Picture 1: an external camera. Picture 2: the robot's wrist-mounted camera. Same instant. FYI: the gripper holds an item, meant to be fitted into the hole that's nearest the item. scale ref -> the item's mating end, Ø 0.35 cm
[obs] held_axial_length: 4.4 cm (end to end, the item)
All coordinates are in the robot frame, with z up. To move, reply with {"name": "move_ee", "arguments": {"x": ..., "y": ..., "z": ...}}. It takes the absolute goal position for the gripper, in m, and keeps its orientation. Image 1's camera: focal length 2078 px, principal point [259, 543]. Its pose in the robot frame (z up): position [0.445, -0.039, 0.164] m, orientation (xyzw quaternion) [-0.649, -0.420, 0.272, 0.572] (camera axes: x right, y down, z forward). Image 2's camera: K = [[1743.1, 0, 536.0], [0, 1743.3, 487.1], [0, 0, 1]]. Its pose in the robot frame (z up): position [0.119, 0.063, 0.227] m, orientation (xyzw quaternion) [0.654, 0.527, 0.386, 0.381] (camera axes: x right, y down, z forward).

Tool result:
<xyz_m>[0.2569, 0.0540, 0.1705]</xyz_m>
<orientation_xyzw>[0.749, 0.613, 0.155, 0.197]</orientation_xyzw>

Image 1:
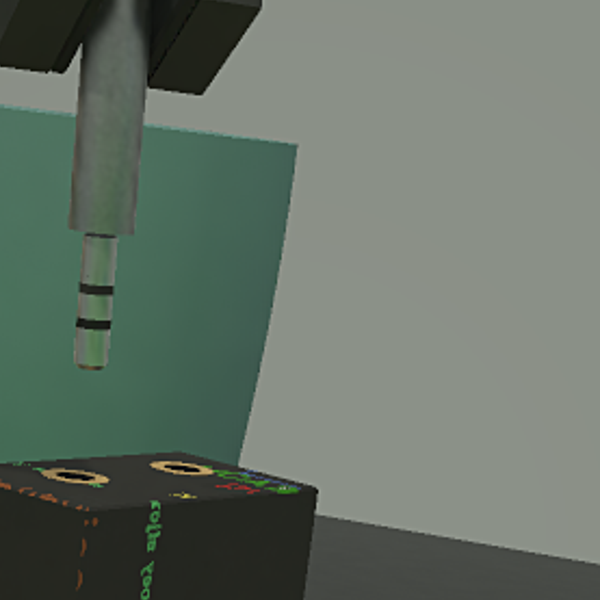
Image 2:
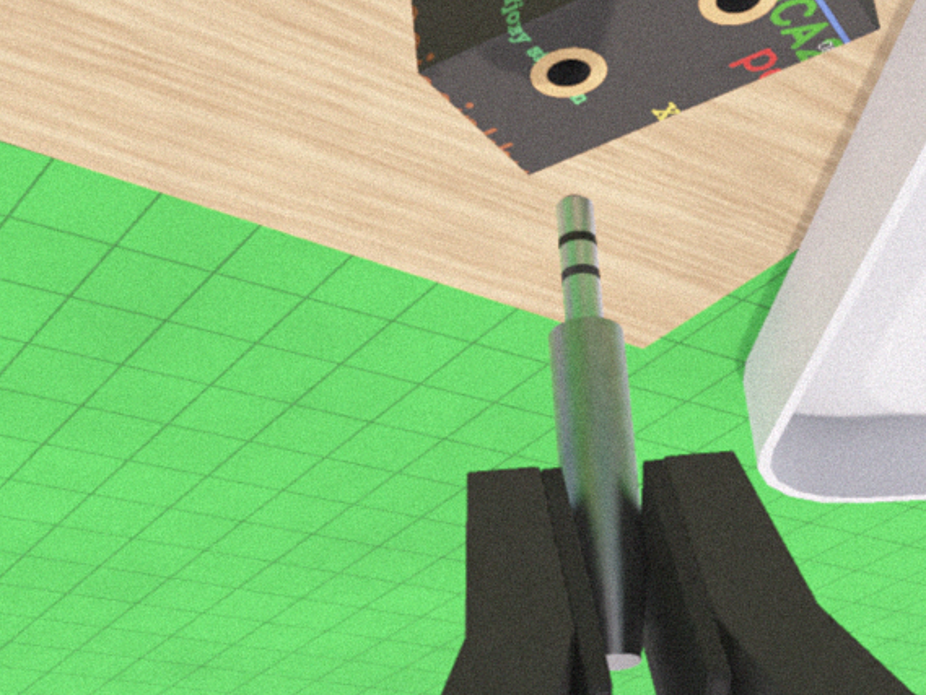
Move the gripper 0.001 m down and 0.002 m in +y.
{"name": "move_ee", "arguments": {"x": 0.2569, "y": 0.0560, "z": 0.1695}}

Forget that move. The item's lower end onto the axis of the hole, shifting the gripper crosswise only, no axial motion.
{"name": "move_ee", "arguments": {"x": 0.2537, "y": 0.0553, "z": 0.1705}}
